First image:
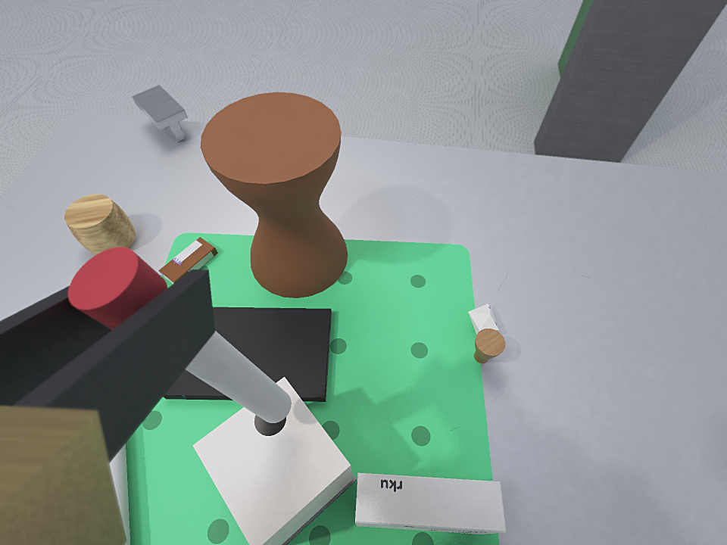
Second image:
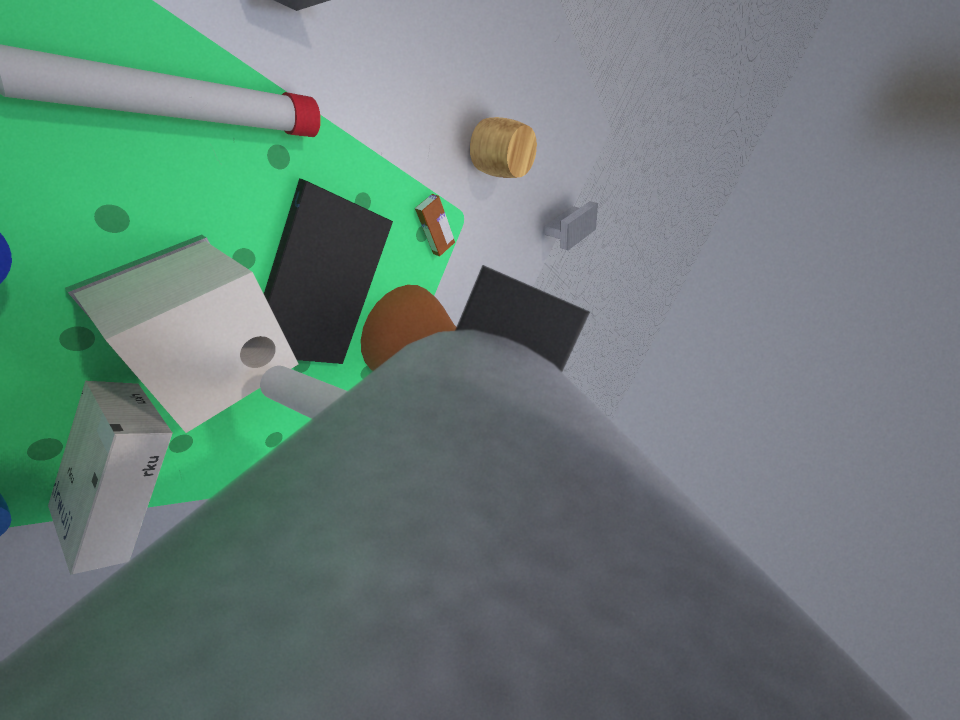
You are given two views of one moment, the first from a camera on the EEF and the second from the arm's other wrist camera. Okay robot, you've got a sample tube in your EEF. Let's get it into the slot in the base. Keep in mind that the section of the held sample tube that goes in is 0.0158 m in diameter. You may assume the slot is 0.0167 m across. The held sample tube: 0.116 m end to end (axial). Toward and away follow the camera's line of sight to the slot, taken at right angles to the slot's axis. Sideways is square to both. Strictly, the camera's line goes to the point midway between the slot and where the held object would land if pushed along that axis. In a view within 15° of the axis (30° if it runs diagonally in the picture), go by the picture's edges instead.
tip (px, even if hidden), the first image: x=276, y=406
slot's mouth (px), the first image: x=270, y=419
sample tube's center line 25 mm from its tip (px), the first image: x=254, y=390
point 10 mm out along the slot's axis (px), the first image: x=266, y=414
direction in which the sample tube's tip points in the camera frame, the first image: [0.21, 0.55, 0.81]
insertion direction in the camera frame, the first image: [0.00, 0.55, 0.84]
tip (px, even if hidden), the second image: x=275, y=381
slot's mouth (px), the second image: x=258, y=352
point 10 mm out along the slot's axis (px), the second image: x=268, y=360
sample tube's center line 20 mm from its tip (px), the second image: x=300, y=392
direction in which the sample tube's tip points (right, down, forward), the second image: [-0.80, -0.21, 0.56]
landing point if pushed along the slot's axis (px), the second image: x=257, y=364
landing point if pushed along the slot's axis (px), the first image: x=283, y=416
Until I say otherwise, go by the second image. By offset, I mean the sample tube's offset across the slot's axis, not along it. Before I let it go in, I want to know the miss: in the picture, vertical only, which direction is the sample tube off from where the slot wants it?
Down
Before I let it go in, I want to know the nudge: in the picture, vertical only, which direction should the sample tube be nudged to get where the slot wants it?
Up
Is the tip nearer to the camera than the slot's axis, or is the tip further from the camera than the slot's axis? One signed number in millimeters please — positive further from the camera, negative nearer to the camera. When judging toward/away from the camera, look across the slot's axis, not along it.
4.7
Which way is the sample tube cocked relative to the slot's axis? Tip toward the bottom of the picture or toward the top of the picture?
down
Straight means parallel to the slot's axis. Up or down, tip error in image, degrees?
Down 10°
